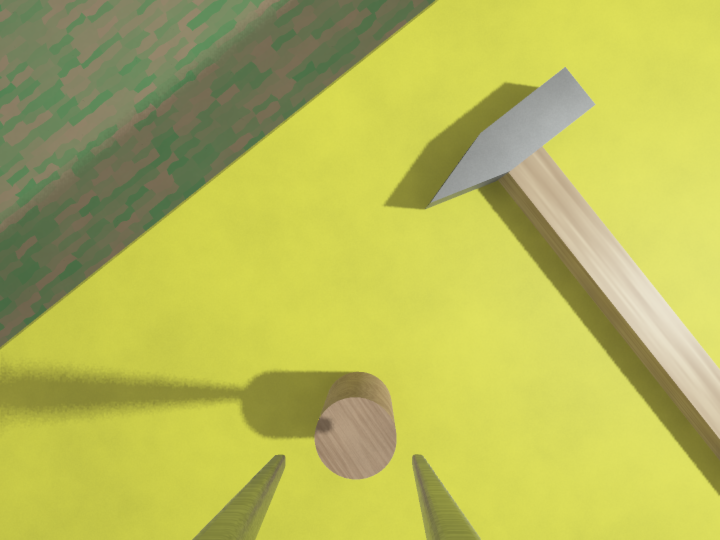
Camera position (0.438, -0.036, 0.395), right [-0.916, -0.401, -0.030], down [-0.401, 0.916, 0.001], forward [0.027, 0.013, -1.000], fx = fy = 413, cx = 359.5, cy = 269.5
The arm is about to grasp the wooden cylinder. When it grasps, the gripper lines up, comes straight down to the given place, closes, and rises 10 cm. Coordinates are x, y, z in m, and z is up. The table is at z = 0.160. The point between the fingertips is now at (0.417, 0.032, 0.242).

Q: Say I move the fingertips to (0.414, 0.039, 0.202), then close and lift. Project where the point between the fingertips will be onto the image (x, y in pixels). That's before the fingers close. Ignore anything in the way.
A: (354, 437)

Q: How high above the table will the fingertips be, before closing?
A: 0.042 m

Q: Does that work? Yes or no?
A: Yes

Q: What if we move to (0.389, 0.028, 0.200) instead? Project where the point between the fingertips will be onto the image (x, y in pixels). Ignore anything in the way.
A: (412, 436)

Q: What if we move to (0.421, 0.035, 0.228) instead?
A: (338, 446)

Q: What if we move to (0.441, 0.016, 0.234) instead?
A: (311, 389)

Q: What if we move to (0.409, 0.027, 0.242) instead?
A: (375, 458)

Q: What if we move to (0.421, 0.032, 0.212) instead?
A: (345, 426)

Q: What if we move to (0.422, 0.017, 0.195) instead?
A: (358, 383)

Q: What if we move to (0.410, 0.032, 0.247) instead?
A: (367, 476)
